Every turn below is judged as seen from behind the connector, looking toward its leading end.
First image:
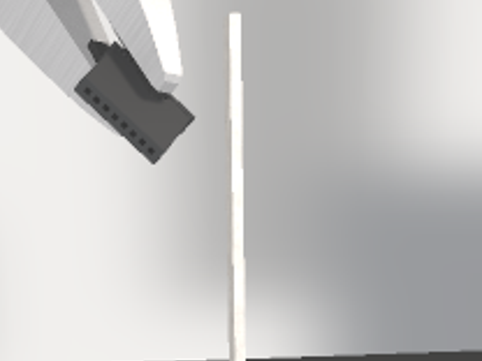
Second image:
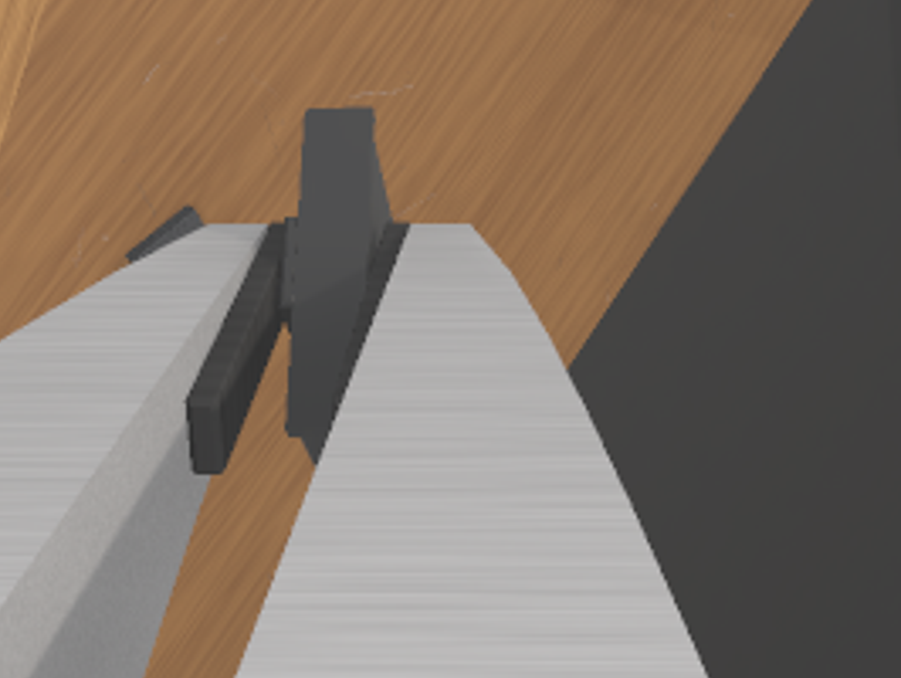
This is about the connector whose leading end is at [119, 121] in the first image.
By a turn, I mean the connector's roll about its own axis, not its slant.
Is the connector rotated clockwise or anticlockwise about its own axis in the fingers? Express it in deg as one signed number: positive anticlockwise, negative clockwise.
3
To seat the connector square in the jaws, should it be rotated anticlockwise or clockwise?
Clockwise
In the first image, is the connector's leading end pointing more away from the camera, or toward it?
Toward
